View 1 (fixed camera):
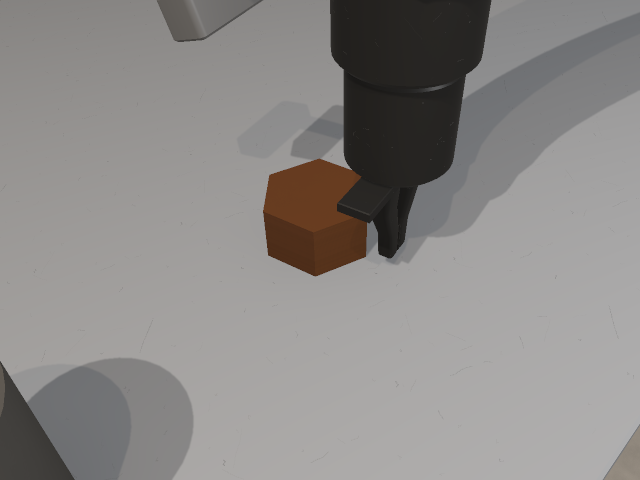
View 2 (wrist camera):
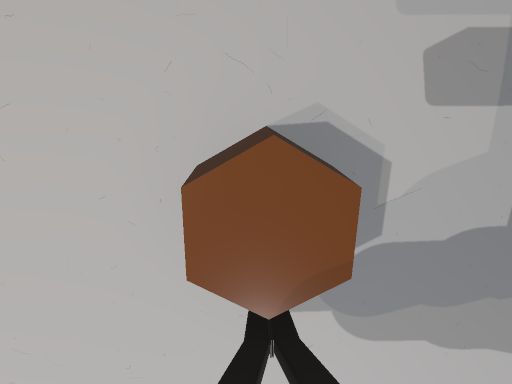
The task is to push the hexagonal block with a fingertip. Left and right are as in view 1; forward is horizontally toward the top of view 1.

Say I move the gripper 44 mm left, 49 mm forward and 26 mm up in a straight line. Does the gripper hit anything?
Yes.
